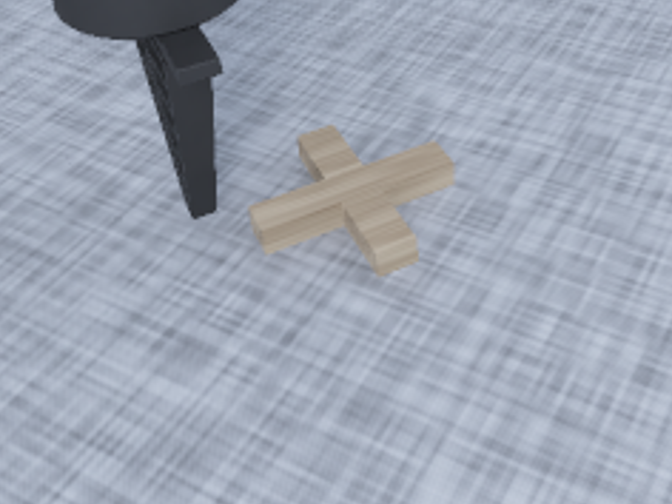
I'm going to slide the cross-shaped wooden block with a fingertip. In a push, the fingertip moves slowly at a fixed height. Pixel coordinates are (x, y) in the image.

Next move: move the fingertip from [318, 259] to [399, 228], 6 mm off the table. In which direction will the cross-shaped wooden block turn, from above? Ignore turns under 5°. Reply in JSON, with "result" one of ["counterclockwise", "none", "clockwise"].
{"result": "counterclockwise"}
